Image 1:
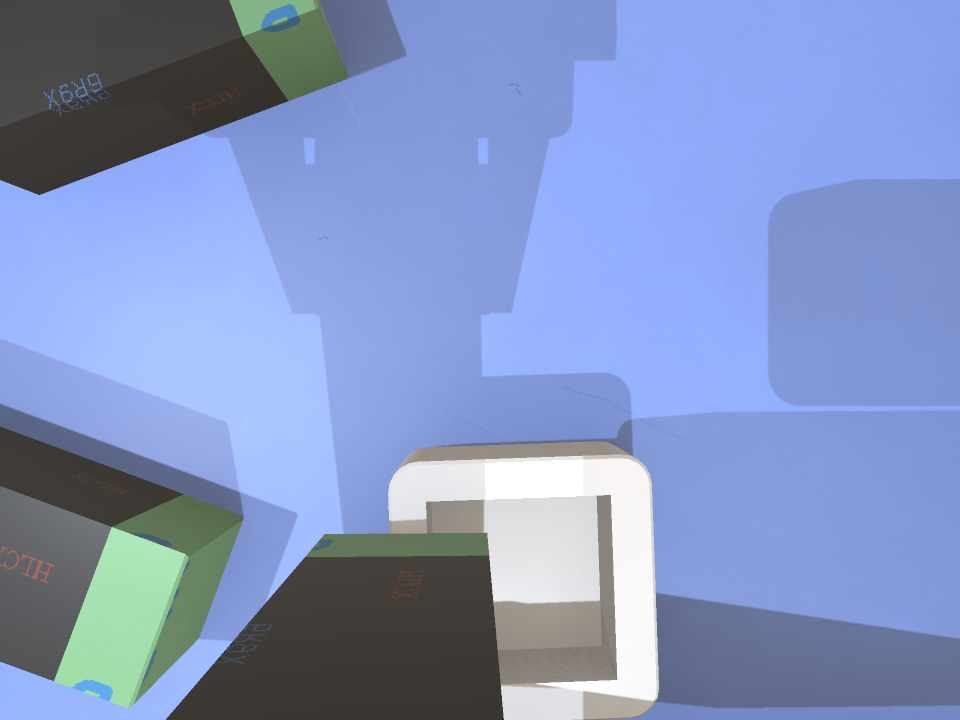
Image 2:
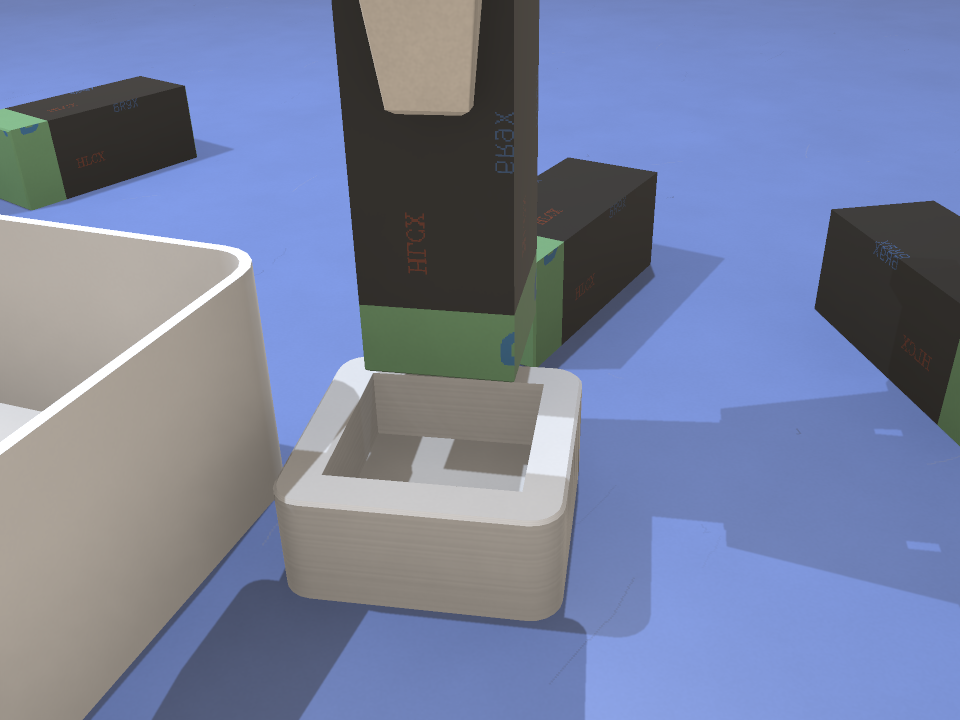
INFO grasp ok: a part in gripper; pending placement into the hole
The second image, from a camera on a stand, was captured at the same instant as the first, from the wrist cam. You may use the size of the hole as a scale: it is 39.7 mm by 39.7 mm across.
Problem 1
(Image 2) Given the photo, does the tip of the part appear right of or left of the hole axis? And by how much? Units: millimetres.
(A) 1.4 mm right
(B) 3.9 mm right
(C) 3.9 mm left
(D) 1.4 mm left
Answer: B

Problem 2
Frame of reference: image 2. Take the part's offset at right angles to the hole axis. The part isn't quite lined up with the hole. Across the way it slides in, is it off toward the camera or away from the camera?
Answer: away

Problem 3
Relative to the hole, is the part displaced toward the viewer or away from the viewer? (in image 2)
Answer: Away from the viewer

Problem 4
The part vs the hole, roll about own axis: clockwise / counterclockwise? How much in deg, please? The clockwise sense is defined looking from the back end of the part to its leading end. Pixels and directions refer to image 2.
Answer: 2° clockwise

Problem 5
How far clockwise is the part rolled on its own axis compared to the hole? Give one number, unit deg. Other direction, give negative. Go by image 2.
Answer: 2
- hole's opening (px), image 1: (521, 591)
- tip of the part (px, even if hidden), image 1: (406, 613)
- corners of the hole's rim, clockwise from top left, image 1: (425, 501), (610, 494), (617, 679), (432, 687)
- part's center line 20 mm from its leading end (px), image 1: (395, 658)
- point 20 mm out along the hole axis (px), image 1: (530, 628)
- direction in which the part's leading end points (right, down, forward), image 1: [-0.01, 0.00, 1.00]
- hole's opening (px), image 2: (440, 426)
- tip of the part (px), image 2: (454, 341)
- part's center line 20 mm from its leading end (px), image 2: (451, 261)
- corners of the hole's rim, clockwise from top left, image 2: (373, 372), (543, 384), (522, 491), (321, 474)
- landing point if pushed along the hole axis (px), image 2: (455, 369)
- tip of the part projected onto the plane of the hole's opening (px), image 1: (410, 600)
